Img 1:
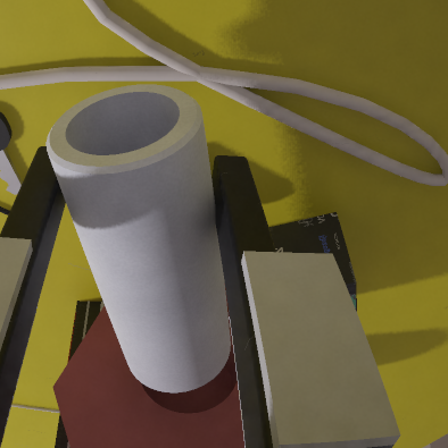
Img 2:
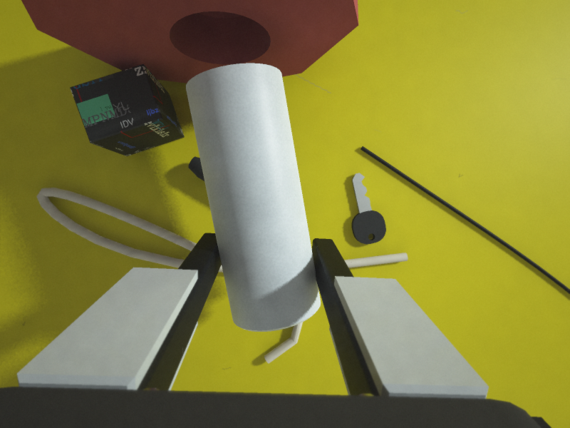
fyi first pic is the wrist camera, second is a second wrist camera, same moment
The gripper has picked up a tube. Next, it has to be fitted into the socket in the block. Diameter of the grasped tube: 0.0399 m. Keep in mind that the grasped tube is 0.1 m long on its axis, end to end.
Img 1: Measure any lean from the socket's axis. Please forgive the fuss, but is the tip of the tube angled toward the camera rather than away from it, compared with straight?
Yes
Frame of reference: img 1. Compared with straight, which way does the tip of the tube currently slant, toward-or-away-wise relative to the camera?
Toward the camera
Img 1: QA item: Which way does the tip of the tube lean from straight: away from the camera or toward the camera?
The tip leans 4° toward the camera.
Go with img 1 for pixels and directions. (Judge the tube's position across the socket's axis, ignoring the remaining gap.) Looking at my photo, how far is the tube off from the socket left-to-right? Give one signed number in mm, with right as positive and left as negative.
-5 mm
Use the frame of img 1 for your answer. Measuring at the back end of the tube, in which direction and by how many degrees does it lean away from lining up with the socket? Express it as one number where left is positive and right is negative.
+8°
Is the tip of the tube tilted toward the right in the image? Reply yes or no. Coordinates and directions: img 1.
yes
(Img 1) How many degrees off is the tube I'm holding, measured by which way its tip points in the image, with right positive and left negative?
8°
